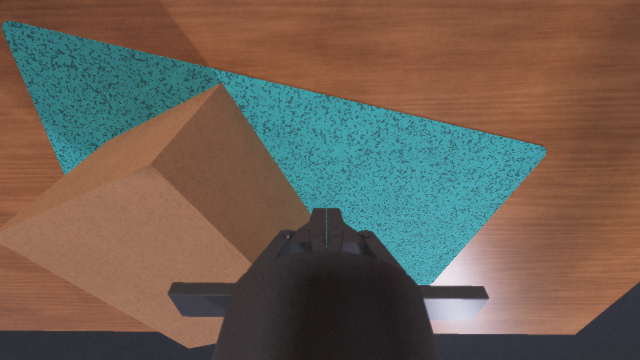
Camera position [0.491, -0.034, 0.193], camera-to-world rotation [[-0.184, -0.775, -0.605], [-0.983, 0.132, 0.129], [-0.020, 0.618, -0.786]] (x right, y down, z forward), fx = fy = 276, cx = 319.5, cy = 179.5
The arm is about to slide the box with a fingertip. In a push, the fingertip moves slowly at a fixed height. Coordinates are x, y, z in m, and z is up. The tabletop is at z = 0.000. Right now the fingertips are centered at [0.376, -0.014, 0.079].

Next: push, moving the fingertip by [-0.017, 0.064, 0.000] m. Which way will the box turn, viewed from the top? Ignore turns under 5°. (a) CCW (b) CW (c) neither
c
